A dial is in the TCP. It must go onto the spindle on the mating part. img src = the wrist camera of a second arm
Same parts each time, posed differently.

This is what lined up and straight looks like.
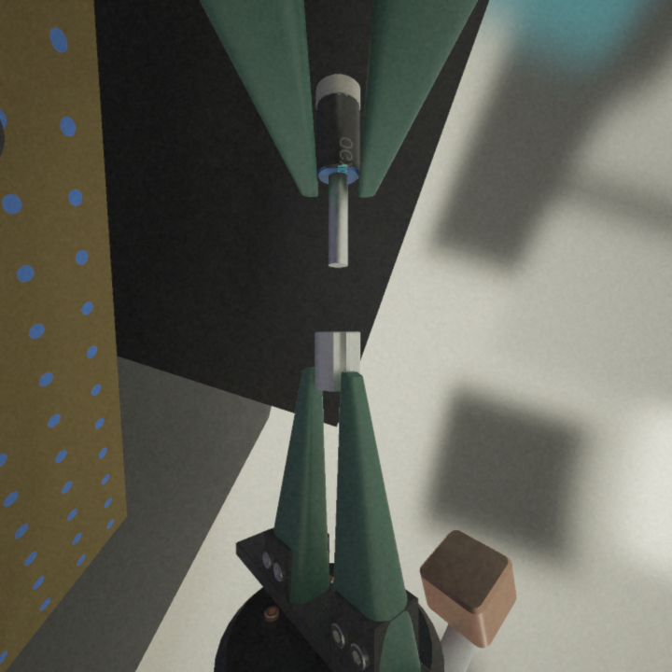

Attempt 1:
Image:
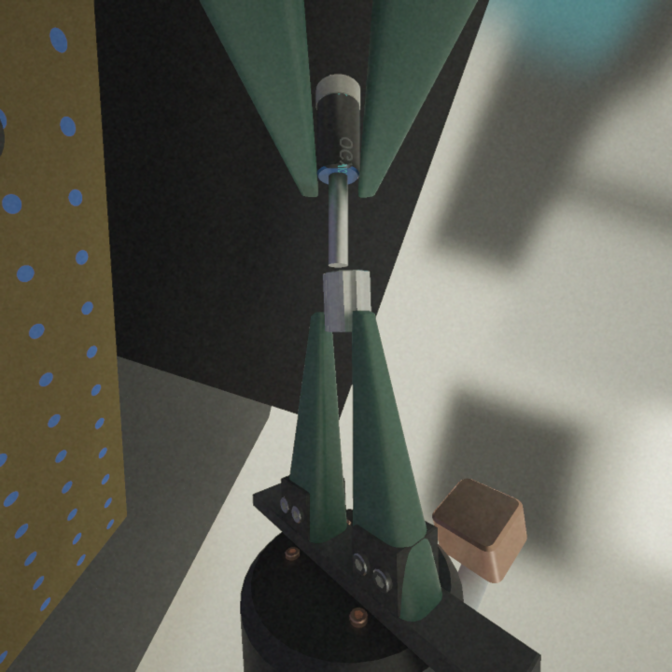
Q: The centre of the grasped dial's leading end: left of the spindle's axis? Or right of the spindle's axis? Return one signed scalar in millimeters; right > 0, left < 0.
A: 2.8
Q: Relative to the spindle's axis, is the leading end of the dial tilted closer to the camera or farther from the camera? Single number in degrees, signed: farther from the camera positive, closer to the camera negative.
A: -4
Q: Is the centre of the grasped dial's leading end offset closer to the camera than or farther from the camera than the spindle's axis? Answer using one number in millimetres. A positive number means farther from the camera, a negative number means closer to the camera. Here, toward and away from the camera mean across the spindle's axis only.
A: -3.4
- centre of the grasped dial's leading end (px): (346, 272)
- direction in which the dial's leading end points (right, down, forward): [-0.04, -1.00, -0.07]
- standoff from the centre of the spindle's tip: 3.1 mm

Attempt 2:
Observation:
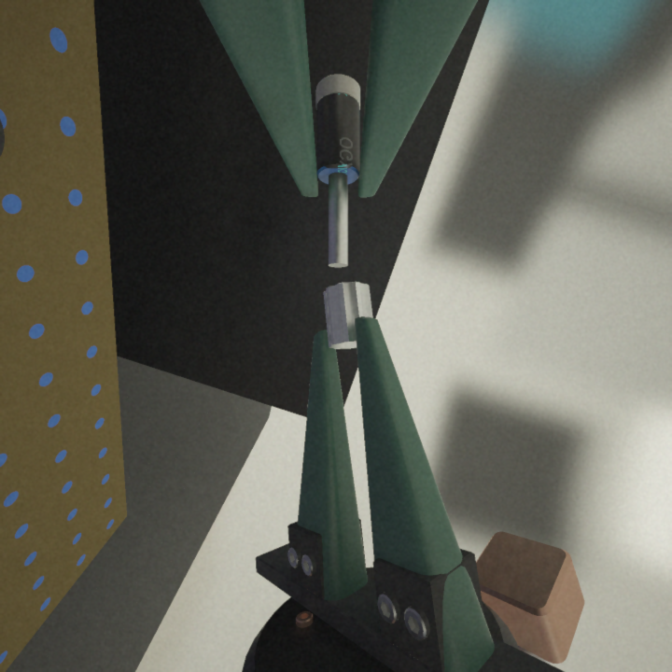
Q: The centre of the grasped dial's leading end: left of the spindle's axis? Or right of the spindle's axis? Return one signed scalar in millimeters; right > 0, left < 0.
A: 2.8
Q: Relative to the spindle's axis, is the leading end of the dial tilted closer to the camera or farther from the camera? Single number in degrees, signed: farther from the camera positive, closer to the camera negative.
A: 10
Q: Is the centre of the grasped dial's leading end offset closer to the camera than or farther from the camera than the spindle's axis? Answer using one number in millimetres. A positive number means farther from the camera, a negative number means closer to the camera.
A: -1.0
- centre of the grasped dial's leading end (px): (346, 289)
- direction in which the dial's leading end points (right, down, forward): [-0.10, -0.98, 0.17]
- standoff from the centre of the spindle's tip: 8.1 mm
